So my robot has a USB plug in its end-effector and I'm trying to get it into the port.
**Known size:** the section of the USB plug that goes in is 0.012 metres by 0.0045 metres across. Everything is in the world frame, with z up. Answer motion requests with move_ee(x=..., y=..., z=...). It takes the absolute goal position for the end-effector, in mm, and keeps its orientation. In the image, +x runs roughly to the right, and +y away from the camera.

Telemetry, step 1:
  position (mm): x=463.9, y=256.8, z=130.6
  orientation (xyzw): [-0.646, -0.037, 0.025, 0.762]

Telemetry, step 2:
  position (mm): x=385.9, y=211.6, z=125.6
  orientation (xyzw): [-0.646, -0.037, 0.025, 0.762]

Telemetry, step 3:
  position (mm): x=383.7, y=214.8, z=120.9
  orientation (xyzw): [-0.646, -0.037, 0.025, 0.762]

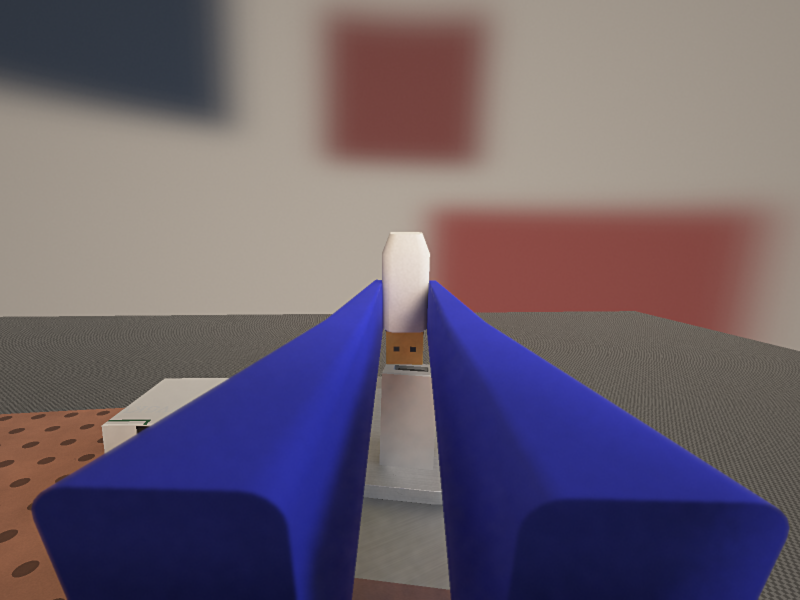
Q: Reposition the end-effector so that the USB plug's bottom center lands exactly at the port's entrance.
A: move_ee(x=385.3, y=227.0, z=114.4)
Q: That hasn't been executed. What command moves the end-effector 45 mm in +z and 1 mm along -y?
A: move_ee(x=383.7, y=213.8, z=165.9)
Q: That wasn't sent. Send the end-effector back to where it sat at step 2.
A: move_ee(x=385.9, y=211.6, z=125.6)
